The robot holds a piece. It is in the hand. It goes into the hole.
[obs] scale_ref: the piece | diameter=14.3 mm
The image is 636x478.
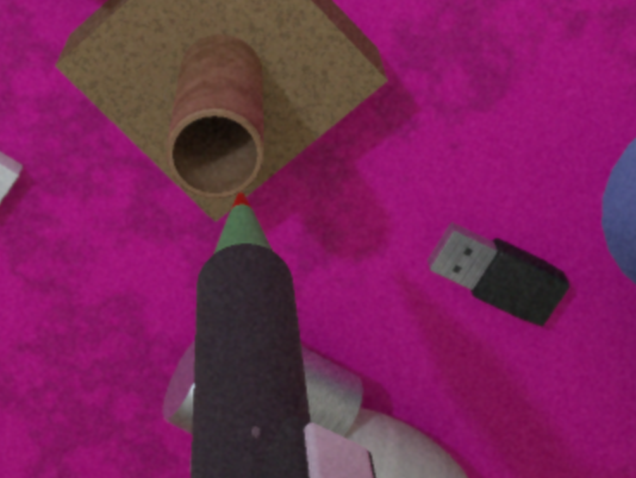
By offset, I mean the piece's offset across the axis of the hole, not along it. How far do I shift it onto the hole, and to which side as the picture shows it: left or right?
5.0 mm to the left
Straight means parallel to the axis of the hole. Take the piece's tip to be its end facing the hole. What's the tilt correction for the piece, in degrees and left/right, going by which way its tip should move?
2° right
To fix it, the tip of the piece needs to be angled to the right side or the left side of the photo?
It needs to be angled to the right side.
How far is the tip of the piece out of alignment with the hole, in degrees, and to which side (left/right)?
2 degrees, left
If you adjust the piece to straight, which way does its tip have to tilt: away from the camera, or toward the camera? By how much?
Toward the camera, 2 degrees
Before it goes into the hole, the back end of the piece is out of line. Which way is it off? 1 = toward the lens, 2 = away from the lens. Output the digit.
1
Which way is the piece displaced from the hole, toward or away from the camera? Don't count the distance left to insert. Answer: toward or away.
away
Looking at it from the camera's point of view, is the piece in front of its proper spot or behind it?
behind
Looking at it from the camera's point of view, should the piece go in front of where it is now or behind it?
front
